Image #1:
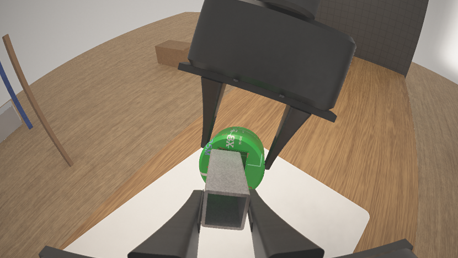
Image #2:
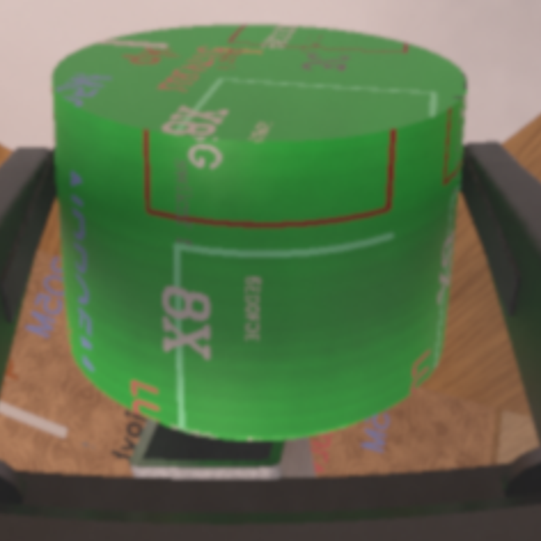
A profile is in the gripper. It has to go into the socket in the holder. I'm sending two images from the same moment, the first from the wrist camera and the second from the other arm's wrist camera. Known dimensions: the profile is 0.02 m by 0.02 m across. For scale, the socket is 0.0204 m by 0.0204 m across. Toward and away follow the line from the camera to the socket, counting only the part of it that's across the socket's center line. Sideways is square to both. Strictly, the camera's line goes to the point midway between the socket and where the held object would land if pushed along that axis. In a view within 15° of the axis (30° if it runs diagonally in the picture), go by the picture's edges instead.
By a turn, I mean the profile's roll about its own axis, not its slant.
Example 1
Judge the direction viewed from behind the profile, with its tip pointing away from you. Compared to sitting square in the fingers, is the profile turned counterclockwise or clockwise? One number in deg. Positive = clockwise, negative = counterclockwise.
+8
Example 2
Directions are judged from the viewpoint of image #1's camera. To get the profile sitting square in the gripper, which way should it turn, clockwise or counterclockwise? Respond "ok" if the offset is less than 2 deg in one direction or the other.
Counterclockwise
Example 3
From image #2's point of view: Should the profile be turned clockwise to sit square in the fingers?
Yes
